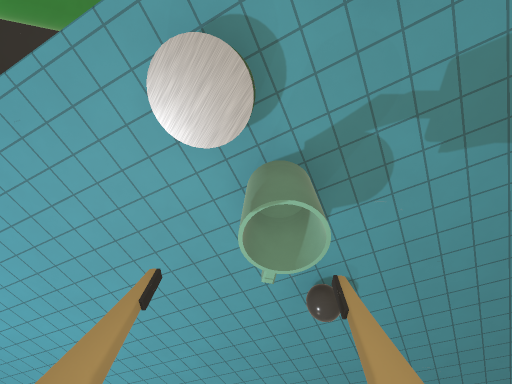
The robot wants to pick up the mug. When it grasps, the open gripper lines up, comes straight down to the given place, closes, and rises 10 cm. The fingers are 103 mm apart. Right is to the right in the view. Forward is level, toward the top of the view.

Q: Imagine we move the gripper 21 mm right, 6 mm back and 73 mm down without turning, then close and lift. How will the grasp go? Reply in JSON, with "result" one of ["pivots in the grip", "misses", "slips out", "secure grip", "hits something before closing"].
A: {"result": "secure grip"}

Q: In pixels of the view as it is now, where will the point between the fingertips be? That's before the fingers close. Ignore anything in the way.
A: (276, 218)

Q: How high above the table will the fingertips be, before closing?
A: 58 mm
